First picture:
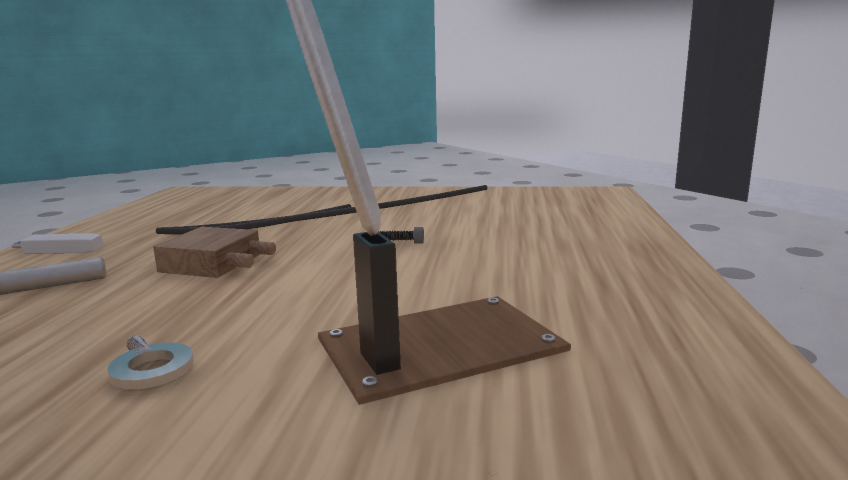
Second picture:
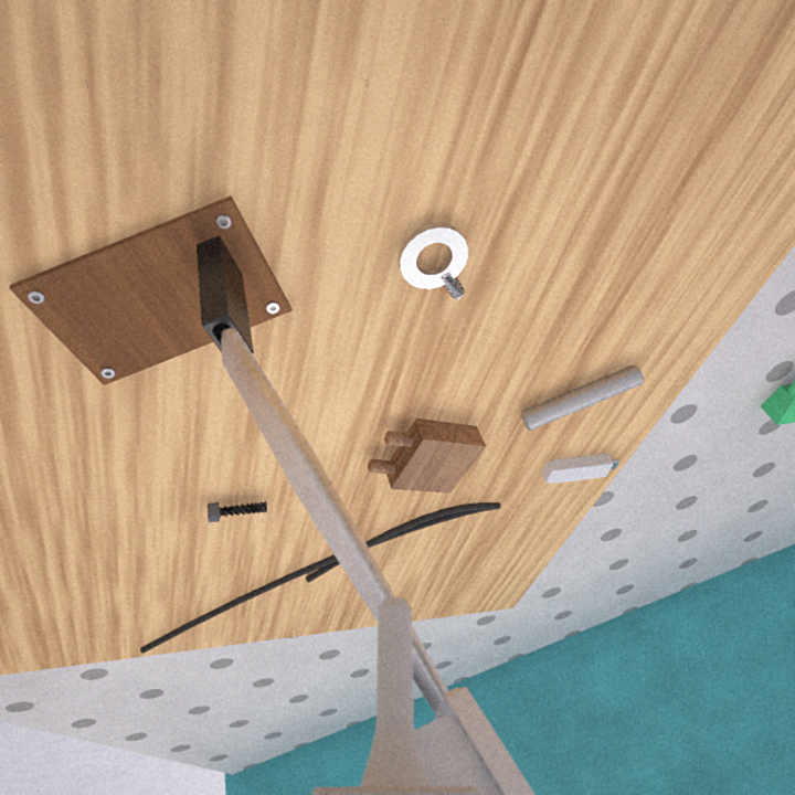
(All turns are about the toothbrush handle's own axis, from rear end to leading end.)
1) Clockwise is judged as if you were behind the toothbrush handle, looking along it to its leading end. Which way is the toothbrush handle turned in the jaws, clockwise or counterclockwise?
Clockwise
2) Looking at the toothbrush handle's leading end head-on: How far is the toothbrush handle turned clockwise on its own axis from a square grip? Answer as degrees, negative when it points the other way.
-19
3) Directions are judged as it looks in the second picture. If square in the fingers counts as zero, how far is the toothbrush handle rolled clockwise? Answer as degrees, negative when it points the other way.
19
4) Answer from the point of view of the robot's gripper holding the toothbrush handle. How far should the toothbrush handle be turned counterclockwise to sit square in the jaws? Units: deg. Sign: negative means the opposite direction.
19
